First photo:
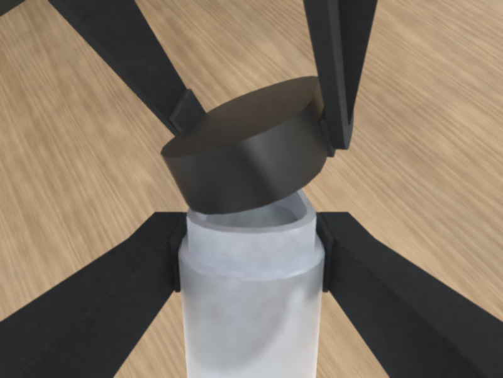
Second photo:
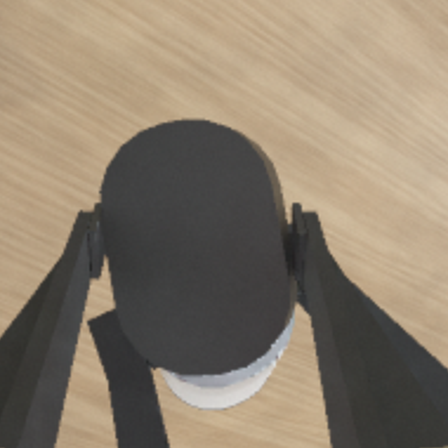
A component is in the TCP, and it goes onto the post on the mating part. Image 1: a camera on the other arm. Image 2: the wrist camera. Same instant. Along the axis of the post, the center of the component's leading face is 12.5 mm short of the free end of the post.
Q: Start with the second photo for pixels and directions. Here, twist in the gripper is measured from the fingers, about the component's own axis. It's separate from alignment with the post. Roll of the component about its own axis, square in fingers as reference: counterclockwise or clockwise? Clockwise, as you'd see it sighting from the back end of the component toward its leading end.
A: Counterclockwise

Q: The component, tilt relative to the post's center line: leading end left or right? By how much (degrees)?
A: 12.2° right

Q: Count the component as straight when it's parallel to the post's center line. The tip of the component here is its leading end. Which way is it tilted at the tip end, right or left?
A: right

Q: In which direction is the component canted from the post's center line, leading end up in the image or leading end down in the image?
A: Up

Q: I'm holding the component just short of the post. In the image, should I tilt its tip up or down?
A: Down

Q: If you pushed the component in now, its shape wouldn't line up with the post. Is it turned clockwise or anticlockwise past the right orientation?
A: It's turned clockwise past it.

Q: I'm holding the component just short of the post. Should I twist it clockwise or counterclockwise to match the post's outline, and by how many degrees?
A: Counterclockwise, 19.2 degrees.

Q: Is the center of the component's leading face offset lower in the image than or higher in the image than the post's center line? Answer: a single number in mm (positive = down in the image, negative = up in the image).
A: -3.8
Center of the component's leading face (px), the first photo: (263, 158)
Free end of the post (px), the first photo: (251, 198)
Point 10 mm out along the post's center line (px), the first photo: (251, 167)
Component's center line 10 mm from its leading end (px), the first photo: (252, 128)
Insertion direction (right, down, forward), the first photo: [0.00, 0.96, 0.26]
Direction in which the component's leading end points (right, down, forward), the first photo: [0.33, 0.84, 0.43]
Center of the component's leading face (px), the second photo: (207, 244)
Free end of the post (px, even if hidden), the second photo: (199, 271)
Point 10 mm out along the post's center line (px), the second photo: (198, 262)
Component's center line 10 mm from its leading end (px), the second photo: (197, 247)
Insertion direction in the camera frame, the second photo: [0.00, 0.52, 0.85]
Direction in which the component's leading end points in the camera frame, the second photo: [0.21, 0.21, 0.96]
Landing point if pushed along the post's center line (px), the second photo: (207, 257)
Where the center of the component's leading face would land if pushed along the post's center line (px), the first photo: (262, 196)

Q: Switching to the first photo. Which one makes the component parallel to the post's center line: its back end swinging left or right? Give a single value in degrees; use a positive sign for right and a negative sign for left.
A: 19.2

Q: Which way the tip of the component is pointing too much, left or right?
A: It points too much to the right.
